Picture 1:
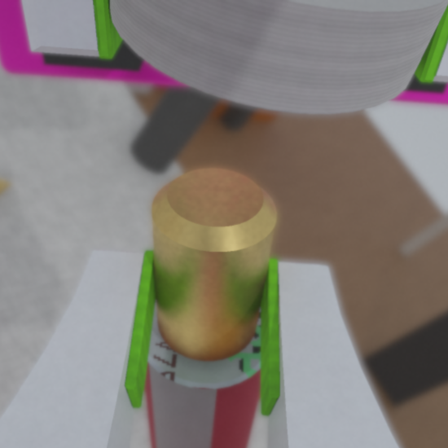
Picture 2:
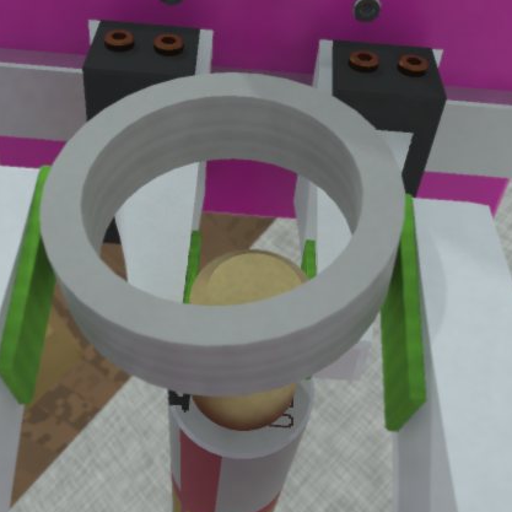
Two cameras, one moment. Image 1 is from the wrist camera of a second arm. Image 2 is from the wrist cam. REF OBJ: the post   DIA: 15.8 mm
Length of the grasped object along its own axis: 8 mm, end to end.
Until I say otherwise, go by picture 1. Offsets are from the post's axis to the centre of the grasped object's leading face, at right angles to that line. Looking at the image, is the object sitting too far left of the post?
No

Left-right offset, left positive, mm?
-3.8 mm

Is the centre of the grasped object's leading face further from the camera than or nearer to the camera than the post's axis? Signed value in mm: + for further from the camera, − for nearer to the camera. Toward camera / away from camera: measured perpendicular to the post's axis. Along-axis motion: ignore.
5.8

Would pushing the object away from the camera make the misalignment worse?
Yes

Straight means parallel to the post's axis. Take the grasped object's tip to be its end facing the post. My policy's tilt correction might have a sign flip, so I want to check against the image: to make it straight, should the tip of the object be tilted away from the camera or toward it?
The tip should be tilted toward the camera.

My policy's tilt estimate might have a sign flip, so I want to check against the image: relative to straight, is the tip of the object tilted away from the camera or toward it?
The tip is tilted away from the camera.

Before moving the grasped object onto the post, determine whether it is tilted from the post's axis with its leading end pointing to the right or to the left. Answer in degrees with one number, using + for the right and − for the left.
-6

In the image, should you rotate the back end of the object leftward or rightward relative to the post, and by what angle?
Leftward, 6°

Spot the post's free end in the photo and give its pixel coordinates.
[215, 195]

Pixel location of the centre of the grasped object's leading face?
[265, 29]

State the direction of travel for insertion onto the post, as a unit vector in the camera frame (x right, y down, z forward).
[-0.06, 0.66, 0.75]

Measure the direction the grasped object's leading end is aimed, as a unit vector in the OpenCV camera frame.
[-0.16, 0.61, 0.77]

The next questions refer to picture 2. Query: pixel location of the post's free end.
[255, 294]

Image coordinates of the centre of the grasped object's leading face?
[226, 249]

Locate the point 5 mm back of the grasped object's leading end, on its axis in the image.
[223, 215]

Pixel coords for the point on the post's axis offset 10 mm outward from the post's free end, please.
[263, 246]

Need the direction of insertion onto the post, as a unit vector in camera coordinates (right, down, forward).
[-0.05, 0.56, 0.83]

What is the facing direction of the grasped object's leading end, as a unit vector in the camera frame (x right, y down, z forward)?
[0.04, 0.61, 0.79]

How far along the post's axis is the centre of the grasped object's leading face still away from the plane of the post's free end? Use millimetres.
17.1 mm

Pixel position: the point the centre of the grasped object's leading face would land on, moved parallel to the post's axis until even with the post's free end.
[219, 333]

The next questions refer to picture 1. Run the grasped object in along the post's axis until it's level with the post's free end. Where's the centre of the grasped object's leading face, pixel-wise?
[247, 170]
